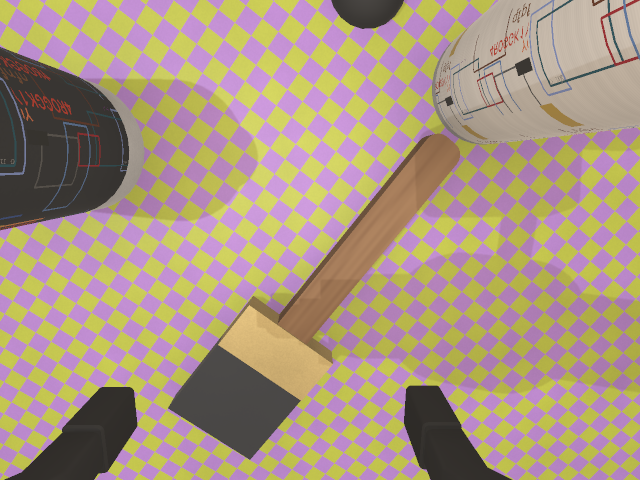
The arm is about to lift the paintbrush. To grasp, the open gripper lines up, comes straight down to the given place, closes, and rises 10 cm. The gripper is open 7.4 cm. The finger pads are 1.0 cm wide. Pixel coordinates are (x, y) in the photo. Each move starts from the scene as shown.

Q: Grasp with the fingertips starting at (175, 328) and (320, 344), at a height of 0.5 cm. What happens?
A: A finger hits the paintbrush on the way in.

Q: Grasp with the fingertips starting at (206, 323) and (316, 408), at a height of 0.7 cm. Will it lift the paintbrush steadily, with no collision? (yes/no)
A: yes

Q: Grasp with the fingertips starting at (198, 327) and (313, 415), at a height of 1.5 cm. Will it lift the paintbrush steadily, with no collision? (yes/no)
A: no
